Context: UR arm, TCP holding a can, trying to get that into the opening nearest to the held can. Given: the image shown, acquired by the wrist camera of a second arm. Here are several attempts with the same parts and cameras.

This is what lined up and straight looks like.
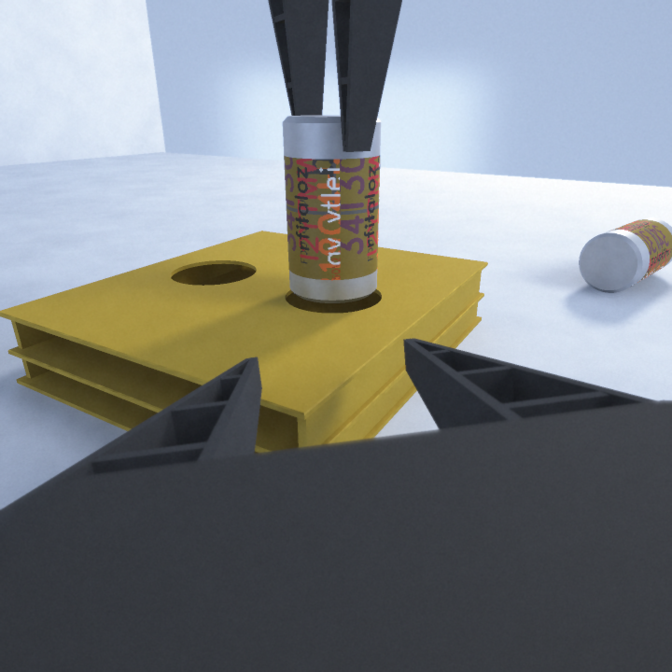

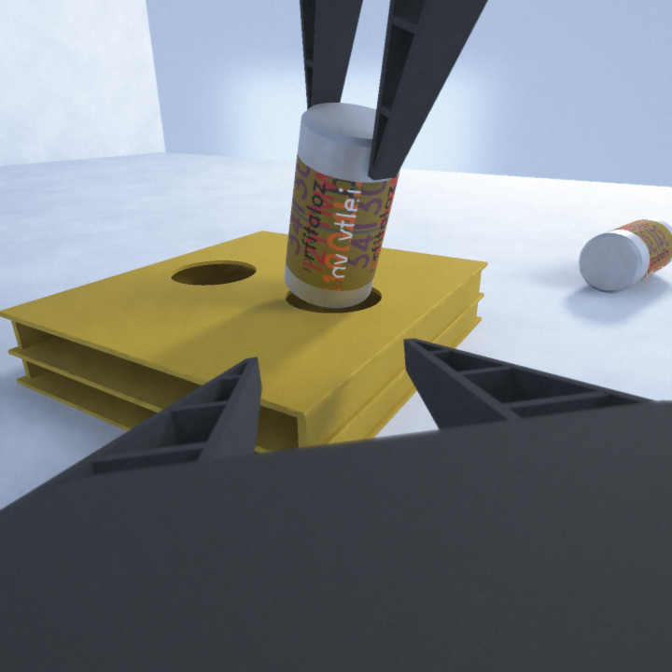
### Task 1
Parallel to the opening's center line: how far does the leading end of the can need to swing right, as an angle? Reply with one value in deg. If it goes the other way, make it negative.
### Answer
9

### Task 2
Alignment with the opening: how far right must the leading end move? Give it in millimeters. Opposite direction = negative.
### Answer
2.5

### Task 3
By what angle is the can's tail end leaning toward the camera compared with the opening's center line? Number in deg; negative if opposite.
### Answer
17

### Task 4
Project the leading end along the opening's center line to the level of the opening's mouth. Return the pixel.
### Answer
[327, 296]

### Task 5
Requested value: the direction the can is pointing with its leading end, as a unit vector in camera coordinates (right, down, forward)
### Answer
[-0.16, 0.75, 0.64]

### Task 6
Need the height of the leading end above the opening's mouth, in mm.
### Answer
5.6 mm

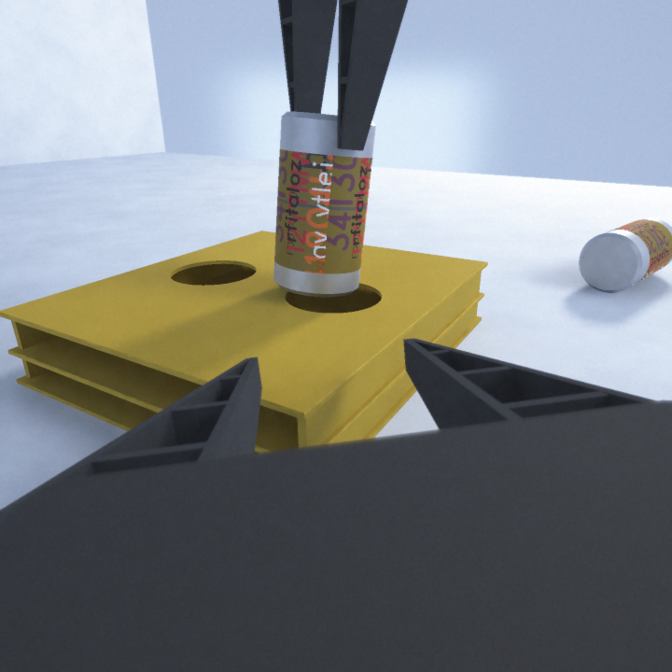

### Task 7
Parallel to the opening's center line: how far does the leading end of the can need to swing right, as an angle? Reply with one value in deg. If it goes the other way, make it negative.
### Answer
6

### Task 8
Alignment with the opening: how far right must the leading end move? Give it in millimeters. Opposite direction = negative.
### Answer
7.5

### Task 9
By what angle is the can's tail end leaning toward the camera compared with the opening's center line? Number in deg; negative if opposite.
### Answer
-3

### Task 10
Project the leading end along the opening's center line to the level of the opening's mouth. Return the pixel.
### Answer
[316, 291]

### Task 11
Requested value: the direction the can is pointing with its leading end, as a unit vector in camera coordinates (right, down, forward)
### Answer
[-0.09, 0.93, 0.36]

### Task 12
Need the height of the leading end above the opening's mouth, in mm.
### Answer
2.9 mm

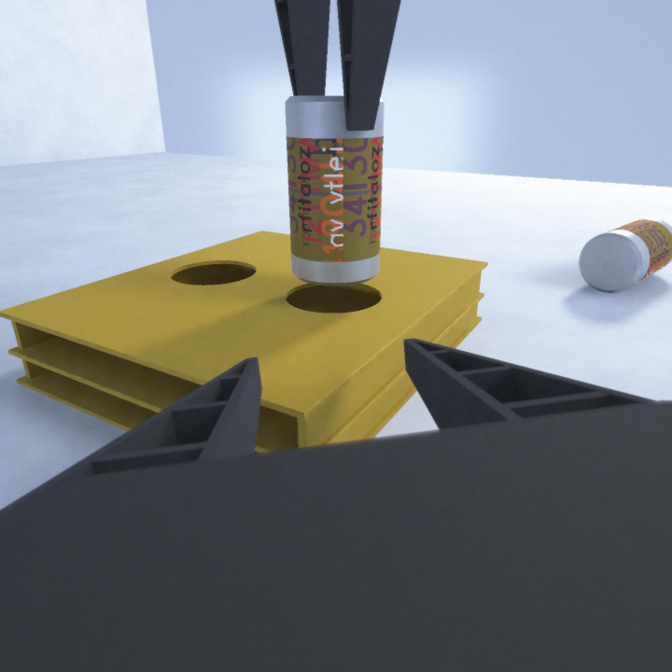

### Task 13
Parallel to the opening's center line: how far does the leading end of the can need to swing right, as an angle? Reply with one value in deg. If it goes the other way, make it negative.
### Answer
0

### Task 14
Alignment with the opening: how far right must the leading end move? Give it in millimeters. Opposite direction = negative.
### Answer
-1.0

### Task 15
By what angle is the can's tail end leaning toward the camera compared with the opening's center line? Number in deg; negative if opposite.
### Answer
0

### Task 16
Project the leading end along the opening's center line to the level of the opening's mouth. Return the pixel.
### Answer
[335, 294]

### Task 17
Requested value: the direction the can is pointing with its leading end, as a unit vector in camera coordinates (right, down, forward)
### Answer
[0.00, 0.91, 0.41]

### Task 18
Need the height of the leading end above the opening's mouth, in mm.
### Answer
9.4 mm

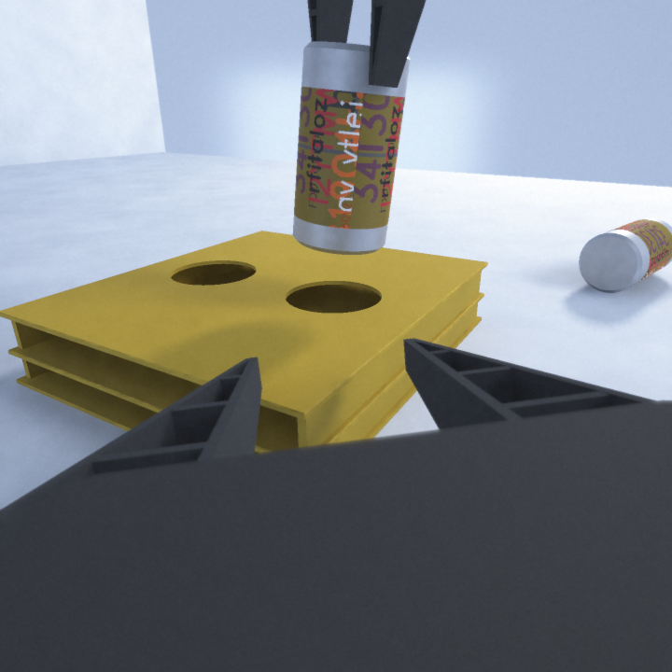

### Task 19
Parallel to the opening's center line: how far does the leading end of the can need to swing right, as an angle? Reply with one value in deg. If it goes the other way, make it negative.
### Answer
6

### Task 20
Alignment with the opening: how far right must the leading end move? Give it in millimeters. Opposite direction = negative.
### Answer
-2.3

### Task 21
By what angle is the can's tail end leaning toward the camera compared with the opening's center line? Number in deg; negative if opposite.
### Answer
1

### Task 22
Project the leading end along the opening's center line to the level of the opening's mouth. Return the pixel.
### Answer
[339, 300]

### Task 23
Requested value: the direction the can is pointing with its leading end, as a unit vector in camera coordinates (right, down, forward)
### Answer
[-0.10, 0.90, 0.42]

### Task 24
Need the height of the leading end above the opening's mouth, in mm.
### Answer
24.8 mm

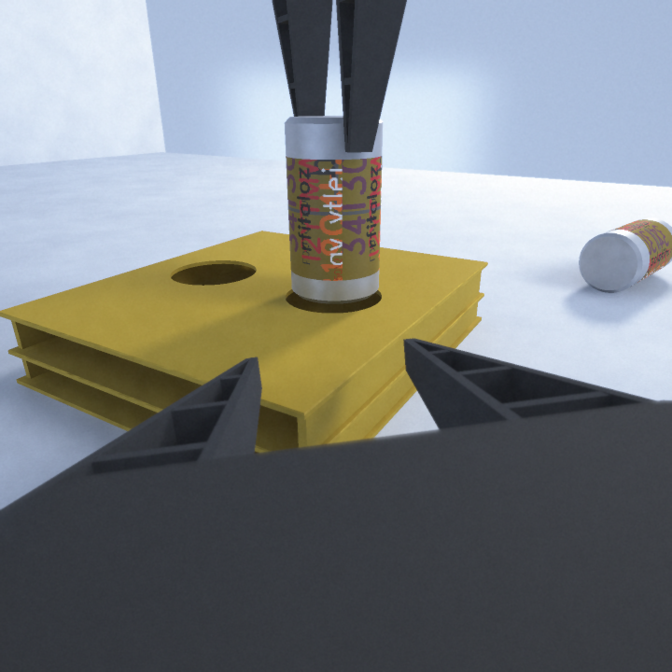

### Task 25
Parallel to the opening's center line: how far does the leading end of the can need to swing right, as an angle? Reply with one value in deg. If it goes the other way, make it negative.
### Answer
0

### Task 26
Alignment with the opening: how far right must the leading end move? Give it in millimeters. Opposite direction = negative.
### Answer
-0.8

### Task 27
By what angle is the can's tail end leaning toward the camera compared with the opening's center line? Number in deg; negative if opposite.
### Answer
0

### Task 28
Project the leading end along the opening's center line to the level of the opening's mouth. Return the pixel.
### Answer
[335, 295]

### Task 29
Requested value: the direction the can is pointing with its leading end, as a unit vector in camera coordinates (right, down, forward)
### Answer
[0.01, 0.92, 0.40]

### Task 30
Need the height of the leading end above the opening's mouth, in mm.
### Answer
2.4 mm

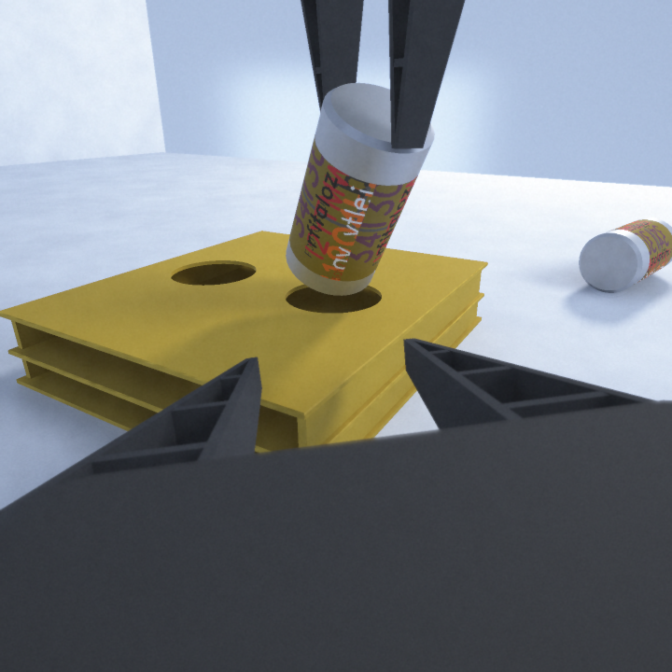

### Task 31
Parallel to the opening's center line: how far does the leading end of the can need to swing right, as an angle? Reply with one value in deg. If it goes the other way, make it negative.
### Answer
15

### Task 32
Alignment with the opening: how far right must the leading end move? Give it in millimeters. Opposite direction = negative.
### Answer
1.7

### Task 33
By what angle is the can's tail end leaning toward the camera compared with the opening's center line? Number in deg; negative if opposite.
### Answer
28

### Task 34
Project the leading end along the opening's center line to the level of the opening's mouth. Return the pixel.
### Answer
[329, 297]

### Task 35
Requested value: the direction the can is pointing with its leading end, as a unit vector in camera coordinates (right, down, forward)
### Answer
[-0.26, 0.60, 0.76]

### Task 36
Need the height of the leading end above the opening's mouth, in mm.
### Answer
14.6 mm

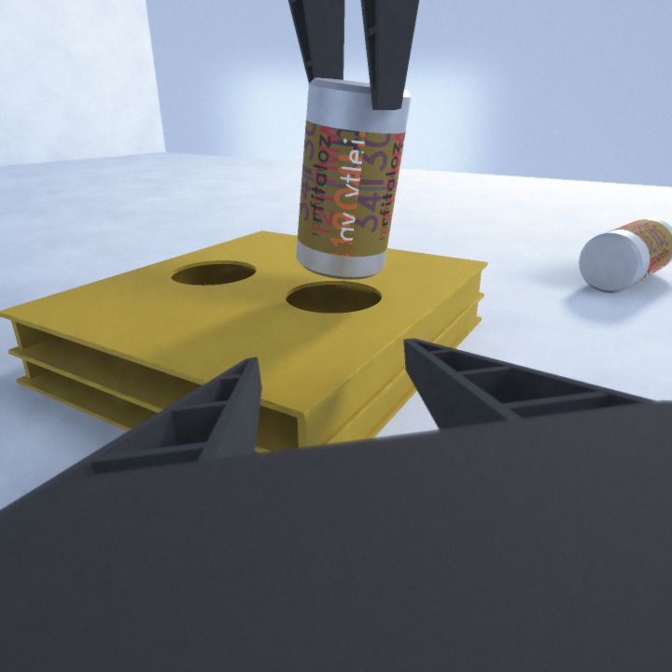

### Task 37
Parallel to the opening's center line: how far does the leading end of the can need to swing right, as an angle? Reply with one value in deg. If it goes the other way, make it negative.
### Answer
6

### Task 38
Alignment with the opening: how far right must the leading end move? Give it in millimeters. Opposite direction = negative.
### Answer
-2.8

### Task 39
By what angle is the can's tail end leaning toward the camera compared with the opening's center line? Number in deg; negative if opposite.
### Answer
4

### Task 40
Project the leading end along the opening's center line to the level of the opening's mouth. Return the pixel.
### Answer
[339, 295]

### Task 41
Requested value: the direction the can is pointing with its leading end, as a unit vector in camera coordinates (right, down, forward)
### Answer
[-0.11, 0.88, 0.47]

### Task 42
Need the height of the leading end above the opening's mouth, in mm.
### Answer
13.9 mm
